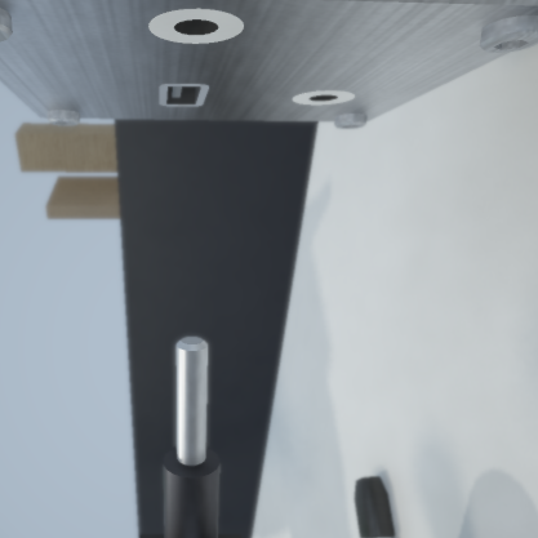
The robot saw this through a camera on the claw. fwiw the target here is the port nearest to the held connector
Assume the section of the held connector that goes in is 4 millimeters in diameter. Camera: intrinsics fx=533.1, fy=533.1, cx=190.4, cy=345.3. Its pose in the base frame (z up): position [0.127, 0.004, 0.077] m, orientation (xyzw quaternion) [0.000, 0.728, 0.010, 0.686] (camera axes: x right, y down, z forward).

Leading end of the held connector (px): (192, 340)
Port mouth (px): (196, 27)
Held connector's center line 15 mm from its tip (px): (191, 442)
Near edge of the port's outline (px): (196, 18)
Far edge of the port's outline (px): (196, 35)
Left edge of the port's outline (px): (173, 27)
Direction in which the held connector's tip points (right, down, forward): [0.00, -0.93, -0.38]

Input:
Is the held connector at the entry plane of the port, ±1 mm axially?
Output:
No
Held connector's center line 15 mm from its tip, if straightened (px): (191, 450)
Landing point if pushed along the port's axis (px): (192, 43)

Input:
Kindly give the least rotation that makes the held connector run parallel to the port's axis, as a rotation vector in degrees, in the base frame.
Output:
[0, 0, 9]

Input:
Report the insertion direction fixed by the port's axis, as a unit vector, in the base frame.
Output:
[-0.21, -0.98, 0.00]

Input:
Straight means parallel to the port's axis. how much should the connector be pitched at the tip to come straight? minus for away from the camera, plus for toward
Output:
-9°

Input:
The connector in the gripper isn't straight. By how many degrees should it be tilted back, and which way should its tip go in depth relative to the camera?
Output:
9°, tip away from the camera

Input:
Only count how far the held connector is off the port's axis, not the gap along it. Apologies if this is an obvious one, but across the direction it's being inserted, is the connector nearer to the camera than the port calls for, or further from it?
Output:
further

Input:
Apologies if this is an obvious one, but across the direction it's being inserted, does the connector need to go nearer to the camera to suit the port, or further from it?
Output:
nearer

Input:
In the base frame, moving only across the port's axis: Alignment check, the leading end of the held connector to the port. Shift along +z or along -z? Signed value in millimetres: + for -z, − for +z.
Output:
0.1
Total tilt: 9 deg
